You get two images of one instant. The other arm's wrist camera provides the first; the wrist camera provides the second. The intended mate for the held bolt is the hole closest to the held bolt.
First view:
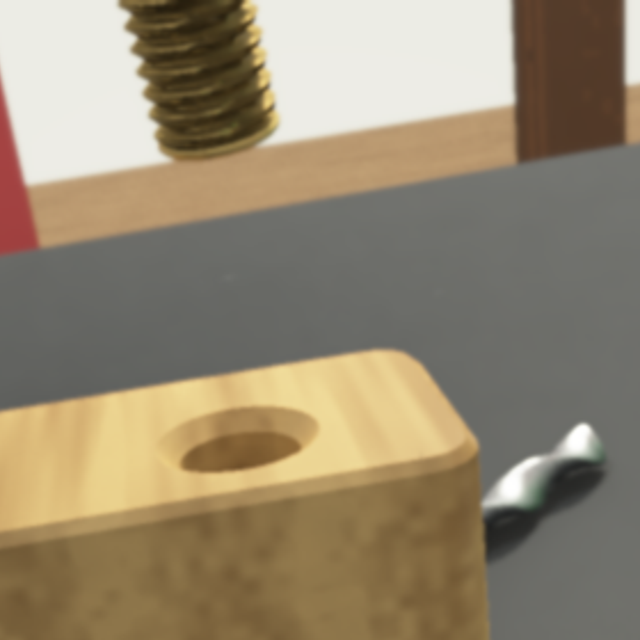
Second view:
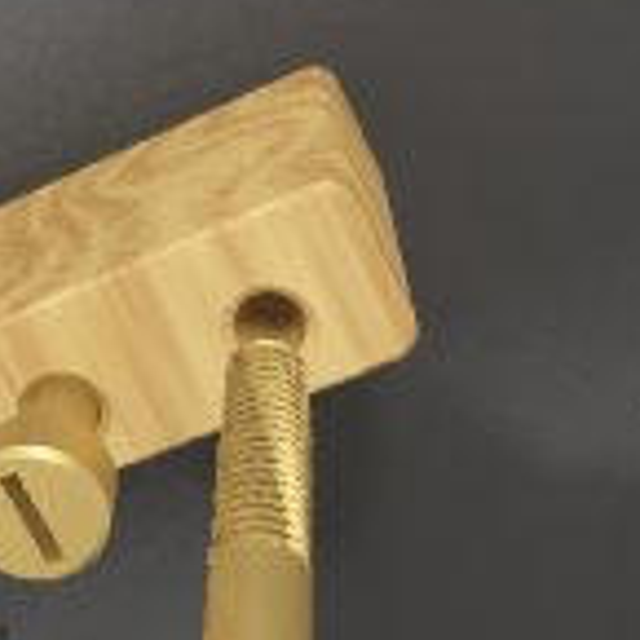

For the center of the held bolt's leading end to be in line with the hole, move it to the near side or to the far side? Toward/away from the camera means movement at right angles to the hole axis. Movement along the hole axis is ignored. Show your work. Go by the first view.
The first view: tip at (219, 137), hole at (237, 437)
The second view: tip at (267, 370), hole at (269, 331)
Let g be the gap along the axis, d the offset away from the first view's camera, and s the offset to the right in the first view
s ≈ 2.7 mm
In the first view it looks 27.5 mm out along the axis: 0.93 g + 0.38 d = 27.5
In the second view it looks 5.4 mm out along the axis: 0.44 g - 0.82 d - 0.36 s = 5.4
Solving: g = 26.9 mm, d = 6.6 mm
So: near side
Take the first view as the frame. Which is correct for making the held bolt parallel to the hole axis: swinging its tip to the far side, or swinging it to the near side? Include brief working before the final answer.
If it were straight, the held bolt would be seen about 82° from end-on
It's seen about 72° from end-on
Its rear end leans 82 - 72 = 10° to the near side, so its tip points to the far side
So: near side
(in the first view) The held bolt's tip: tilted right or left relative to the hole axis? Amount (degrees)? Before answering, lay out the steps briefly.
Tip at (219, 137)
10 mm back along its center line: (192, 24)
If it were straight, that would be at (202, 19)
The difference has a component of 10.2 px left
At about 11.42 px/mm, that's 10.2 / 11.42 = 0.9 mm
Its rear end leans asin(0.9 / 10) = 5° that way, so its tip points right
So: 5° right
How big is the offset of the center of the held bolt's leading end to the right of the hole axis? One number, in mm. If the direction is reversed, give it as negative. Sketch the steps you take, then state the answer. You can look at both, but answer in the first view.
Tip at (219, 137), hole at (237, 437)
Gap along the axis ≈ 26.9 mm
Pushed straight in, it lands at (260, 408)
Its miss has a component of 27.0 px right
Scale that way ≈ 9.98 px/mm
Offset = 27.0 / 9.98 = 2.7 mm
So: 2.7
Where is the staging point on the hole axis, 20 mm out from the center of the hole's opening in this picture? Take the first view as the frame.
(204, 232)
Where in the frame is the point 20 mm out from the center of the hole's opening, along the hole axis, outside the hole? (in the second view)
(269, 392)
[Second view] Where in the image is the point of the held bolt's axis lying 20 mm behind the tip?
(263, 471)
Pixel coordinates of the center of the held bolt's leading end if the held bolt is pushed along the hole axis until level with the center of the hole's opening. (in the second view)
(269, 290)
